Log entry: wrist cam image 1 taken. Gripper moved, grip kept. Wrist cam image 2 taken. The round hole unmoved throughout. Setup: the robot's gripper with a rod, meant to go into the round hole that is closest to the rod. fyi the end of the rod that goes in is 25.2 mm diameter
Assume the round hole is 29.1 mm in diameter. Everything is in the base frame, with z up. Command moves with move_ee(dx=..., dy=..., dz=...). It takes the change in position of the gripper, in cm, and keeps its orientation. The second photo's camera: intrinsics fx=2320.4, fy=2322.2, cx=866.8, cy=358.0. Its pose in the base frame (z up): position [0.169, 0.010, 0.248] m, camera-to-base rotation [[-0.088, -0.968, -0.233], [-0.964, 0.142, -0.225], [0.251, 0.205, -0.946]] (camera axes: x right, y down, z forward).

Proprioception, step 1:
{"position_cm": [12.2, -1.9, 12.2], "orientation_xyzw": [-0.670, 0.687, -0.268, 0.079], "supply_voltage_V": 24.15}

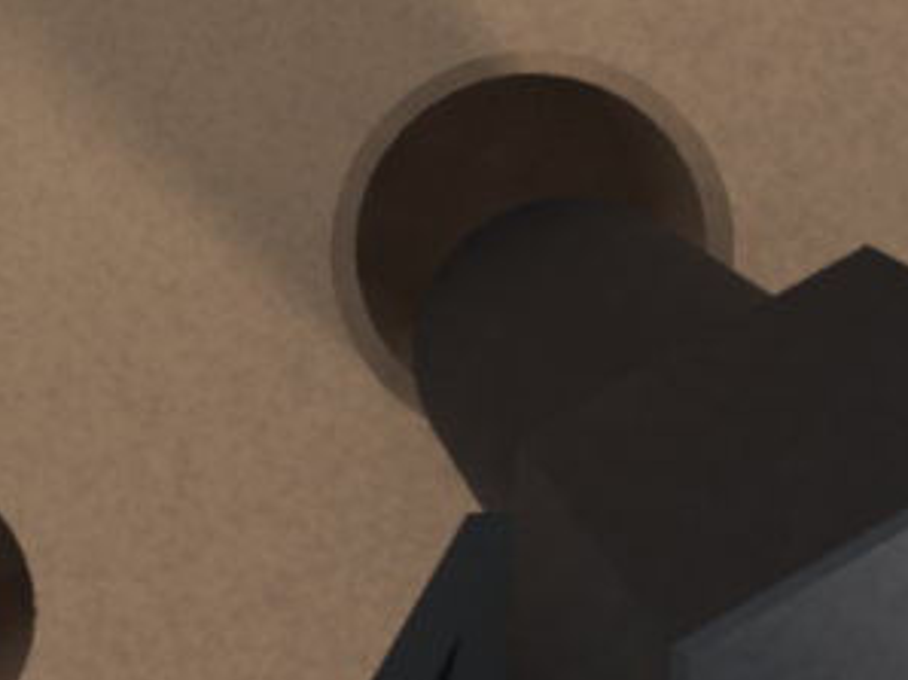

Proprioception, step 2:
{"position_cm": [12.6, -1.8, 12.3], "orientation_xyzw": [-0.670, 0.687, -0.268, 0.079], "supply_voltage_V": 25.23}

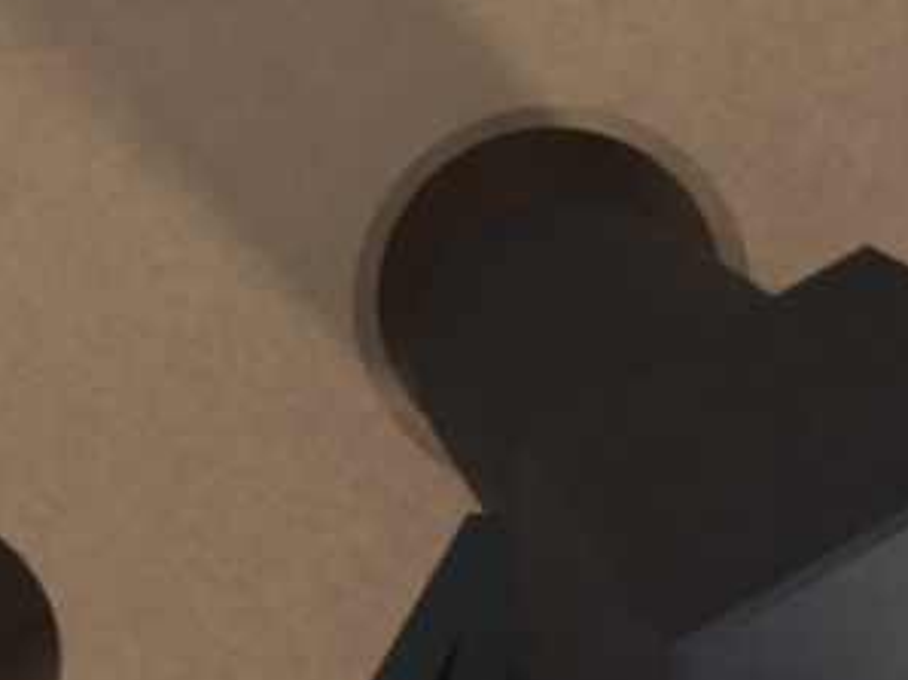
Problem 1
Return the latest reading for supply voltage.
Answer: 25.23 V

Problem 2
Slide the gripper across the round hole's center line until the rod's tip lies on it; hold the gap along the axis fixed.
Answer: move_ee(dx=0.3, dy=0.0, dz=0.0)

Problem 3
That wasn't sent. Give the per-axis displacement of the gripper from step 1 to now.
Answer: [0.4, 0.1, 0.1]
